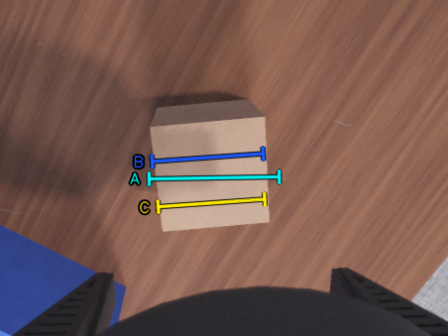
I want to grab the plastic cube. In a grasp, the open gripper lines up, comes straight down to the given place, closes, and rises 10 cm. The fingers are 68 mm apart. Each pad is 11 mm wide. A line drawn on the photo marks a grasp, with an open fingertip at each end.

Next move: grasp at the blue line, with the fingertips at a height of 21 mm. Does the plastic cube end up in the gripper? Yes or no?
Yes
